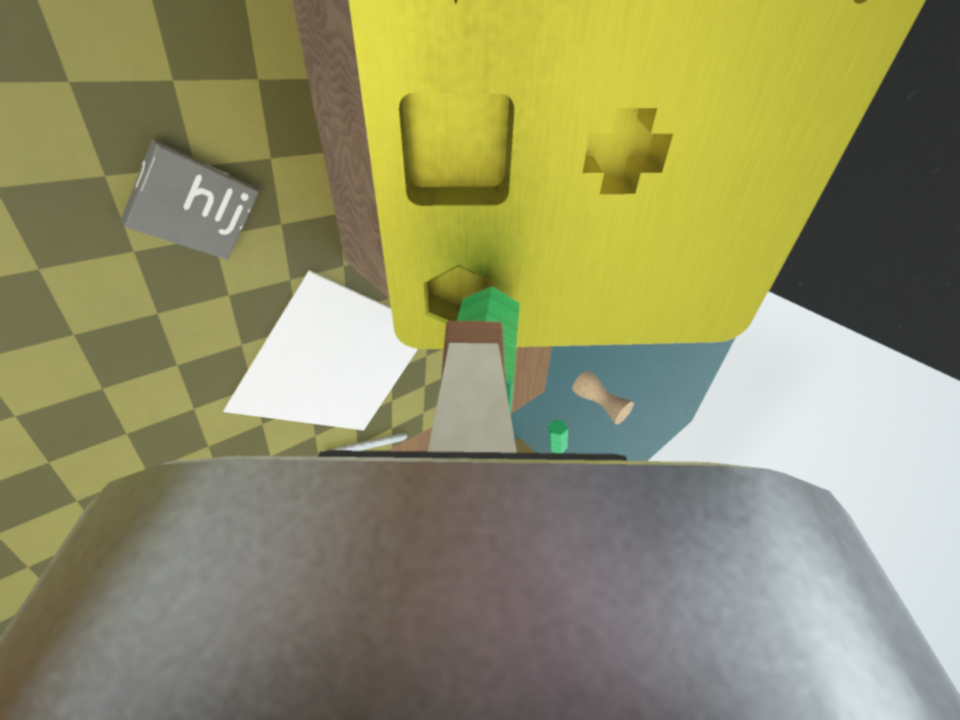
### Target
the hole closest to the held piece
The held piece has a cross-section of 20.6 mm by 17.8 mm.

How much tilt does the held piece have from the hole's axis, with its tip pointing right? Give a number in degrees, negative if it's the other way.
9.0
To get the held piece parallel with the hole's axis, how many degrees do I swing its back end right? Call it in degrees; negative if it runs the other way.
9.0
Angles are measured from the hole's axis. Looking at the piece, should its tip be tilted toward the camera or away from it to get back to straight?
toward
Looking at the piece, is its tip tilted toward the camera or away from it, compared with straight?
away
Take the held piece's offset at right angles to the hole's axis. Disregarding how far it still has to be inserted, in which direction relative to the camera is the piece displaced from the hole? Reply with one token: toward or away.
away
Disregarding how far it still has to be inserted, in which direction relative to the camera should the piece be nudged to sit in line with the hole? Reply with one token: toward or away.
toward
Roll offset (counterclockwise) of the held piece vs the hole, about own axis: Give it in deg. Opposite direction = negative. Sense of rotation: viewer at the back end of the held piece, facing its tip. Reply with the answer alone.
0.0
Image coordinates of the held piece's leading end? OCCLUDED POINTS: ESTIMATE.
(490,313)
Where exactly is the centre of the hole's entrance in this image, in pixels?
(459,299)
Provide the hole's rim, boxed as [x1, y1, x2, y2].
[426, 269, 490, 325]
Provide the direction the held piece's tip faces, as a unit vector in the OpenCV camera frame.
[0.11, -0.60, 0.79]
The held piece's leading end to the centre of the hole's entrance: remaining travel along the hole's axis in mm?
8.1 mm
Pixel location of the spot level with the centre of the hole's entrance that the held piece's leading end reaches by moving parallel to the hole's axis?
(488,298)
